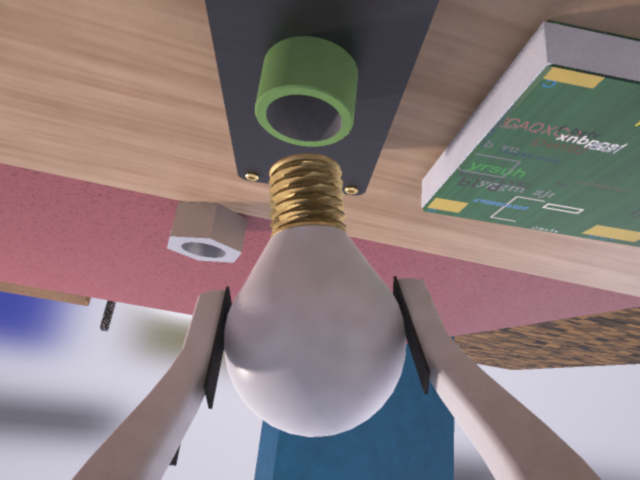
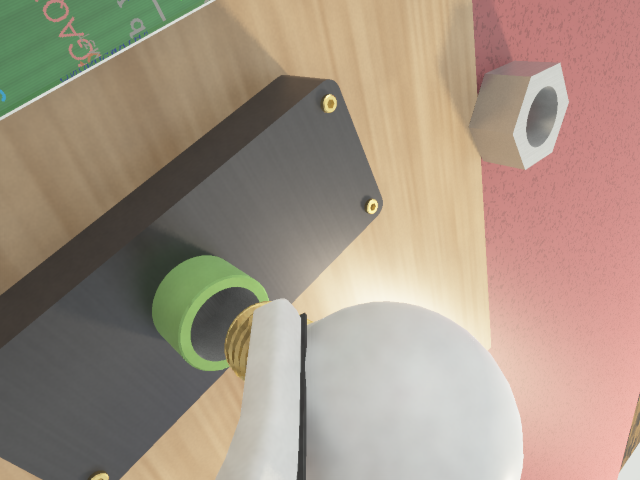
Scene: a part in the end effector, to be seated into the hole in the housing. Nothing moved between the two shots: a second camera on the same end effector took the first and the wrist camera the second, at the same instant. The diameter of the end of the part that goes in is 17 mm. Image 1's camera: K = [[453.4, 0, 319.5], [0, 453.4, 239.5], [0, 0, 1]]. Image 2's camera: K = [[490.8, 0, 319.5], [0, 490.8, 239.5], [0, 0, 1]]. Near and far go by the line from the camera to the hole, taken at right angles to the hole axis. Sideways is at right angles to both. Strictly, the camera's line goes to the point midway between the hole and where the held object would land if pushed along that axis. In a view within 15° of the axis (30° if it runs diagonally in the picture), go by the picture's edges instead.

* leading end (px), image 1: (305, 170)
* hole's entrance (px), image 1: (303, 119)
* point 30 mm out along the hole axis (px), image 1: (286, 237)
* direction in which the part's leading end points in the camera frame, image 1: [-0.06, -0.94, 0.34]
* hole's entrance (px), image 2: (227, 324)
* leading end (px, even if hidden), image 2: (260, 339)
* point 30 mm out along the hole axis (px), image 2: (311, 393)
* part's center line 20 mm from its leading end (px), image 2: (315, 377)
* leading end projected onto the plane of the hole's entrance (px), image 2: (228, 314)
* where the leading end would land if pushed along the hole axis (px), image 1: (311, 124)
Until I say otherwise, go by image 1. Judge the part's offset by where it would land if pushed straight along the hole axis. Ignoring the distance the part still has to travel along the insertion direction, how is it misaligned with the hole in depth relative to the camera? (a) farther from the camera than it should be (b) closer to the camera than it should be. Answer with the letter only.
a
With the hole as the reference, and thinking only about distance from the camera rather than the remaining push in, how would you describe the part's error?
Further from the camera than the target
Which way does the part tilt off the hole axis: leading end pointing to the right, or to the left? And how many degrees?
10° left
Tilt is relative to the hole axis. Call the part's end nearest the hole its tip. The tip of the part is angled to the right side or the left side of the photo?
It is angled to the left side.
